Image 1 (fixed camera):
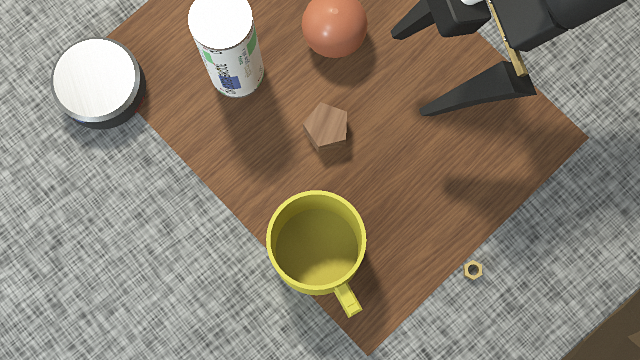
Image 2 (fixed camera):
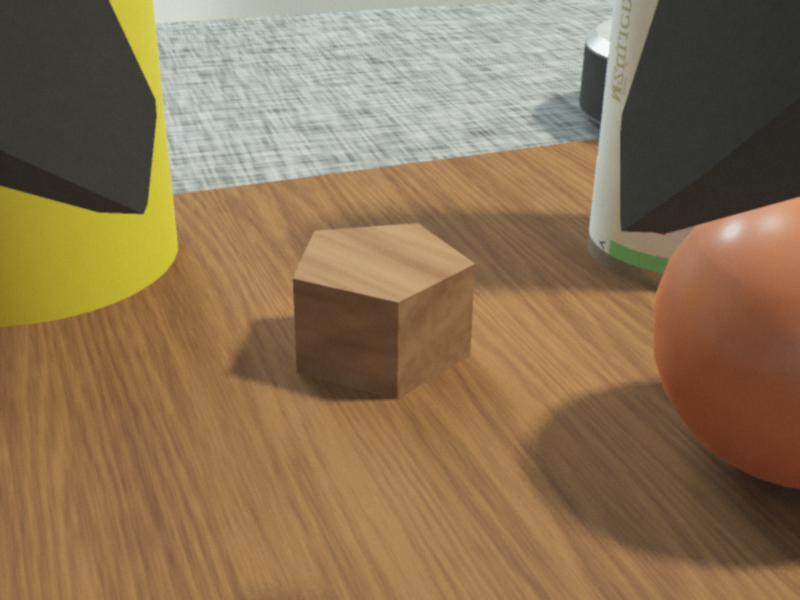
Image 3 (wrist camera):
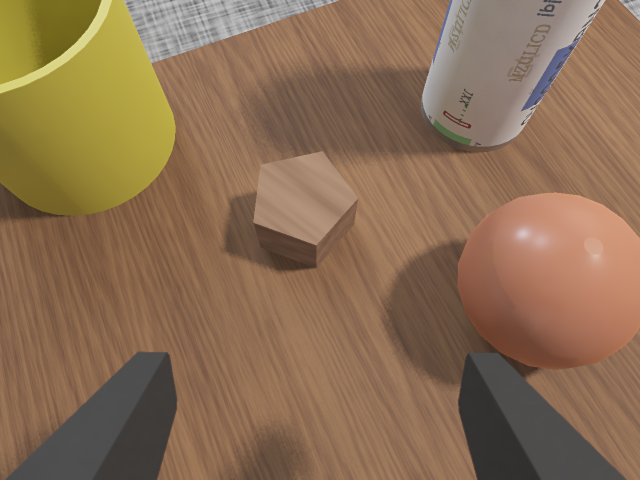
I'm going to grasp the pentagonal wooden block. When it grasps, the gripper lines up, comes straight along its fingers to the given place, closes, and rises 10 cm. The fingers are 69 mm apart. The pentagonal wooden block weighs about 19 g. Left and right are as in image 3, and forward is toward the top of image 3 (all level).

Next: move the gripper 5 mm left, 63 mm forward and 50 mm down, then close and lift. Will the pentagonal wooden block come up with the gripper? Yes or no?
No

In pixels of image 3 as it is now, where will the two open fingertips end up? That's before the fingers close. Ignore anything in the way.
[216, 228] and [394, 228]

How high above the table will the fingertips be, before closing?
29 mm

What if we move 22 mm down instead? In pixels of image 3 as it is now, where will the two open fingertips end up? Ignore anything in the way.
[195, 388] and [439, 389]

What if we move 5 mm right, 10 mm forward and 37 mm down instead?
[224, 360] and [440, 361]

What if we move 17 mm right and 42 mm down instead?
[262, 395] and [478, 396]

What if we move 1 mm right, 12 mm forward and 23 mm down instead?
[202, 346] and [437, 347]

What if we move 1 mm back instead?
[173, 381] and [462, 382]
